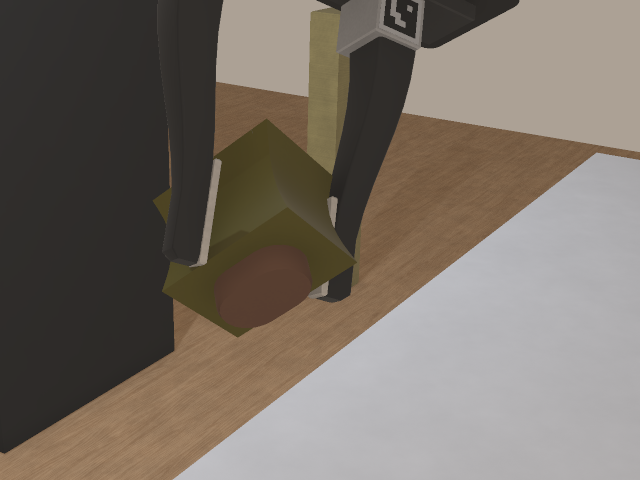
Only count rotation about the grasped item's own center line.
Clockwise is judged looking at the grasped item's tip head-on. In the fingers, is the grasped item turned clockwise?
yes
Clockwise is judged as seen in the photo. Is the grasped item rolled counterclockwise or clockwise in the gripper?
clockwise
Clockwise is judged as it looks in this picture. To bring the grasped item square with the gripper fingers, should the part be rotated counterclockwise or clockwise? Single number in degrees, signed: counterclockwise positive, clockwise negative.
21
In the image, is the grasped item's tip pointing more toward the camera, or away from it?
toward
